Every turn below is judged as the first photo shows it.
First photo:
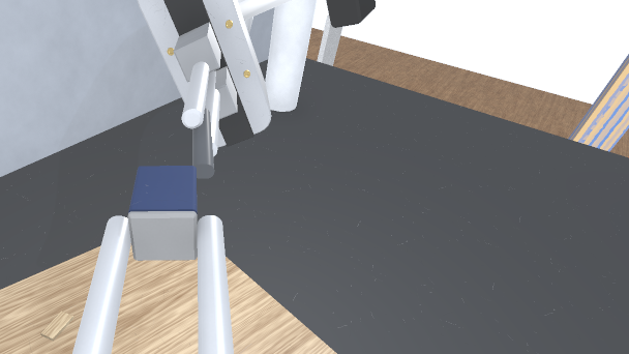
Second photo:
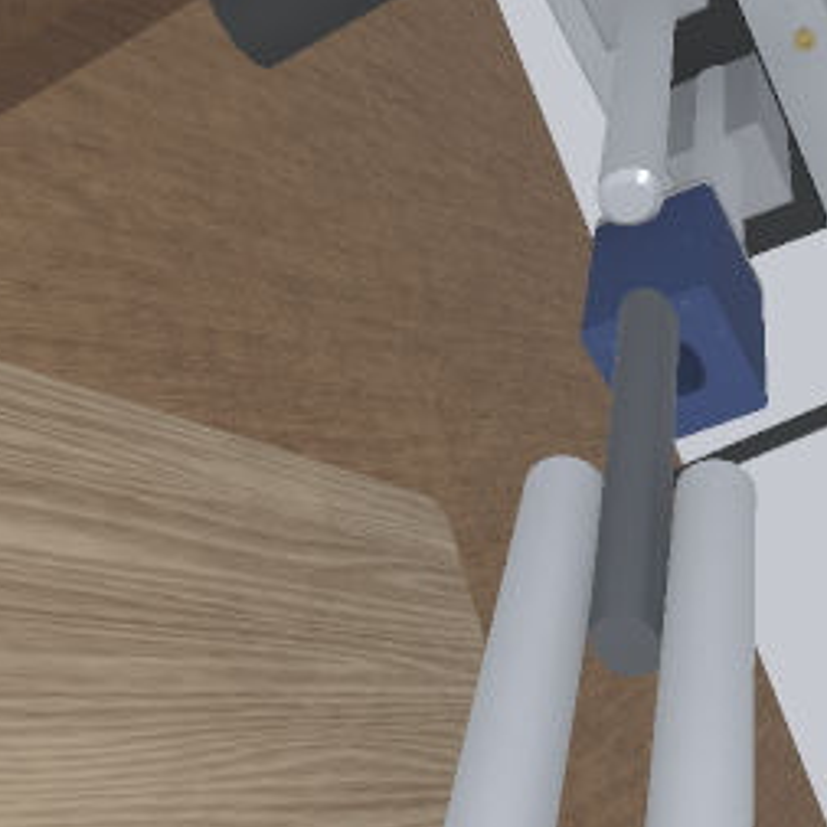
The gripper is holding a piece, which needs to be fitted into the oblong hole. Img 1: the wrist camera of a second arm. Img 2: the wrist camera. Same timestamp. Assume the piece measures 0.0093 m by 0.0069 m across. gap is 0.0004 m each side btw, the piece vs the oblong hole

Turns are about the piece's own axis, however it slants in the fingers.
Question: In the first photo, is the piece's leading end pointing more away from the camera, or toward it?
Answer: toward

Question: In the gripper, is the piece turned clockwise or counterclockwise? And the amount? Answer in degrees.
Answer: clockwise, 24°

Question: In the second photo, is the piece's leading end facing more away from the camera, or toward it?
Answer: away
